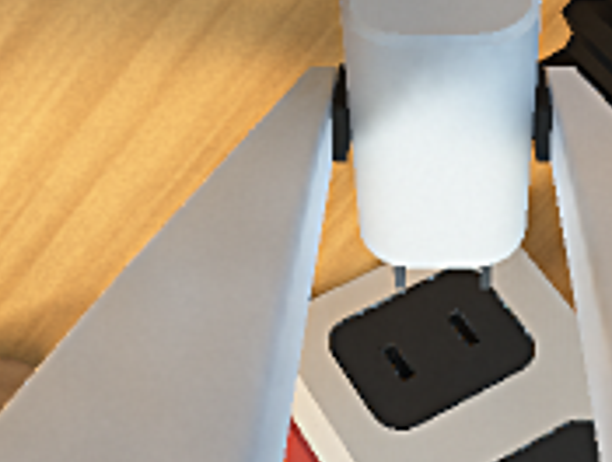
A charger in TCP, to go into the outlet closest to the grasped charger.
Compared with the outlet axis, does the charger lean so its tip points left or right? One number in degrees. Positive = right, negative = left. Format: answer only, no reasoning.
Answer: 0
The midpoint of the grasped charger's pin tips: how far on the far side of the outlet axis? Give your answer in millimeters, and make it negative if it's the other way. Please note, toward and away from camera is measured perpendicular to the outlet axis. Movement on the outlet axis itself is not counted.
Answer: -3.4
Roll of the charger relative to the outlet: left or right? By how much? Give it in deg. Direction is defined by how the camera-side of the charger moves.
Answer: 32° left
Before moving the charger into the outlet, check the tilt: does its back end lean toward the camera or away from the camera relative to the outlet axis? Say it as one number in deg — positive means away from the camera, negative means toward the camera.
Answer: 0
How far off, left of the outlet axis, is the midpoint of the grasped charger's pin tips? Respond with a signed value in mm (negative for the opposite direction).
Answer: -1.9
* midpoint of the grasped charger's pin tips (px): (443, 272)
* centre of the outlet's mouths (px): (431, 344)
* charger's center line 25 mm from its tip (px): (442, 163)
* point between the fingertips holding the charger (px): (441, 87)
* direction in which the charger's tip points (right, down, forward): [0.01, 0.69, 0.72]
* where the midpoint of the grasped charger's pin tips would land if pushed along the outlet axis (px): (443, 361)
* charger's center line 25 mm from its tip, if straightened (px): (443, 163)
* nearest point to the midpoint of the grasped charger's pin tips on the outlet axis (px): (430, 254)
